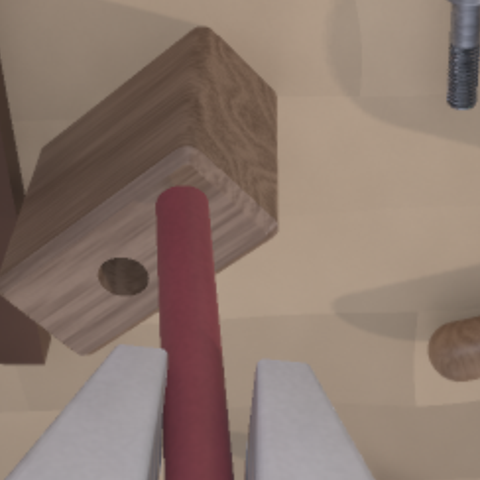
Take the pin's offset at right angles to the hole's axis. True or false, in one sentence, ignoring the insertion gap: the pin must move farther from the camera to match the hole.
True, it must move farther from the camera.

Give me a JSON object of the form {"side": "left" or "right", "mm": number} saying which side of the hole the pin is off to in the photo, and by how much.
{"side": "right", "mm": 7}

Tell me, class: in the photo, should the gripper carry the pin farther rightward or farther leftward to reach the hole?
It should carry it farther leftward.

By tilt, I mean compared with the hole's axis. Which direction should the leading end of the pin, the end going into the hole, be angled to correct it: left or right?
right

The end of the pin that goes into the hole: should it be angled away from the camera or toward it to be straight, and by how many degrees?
Away from the camera, 5°
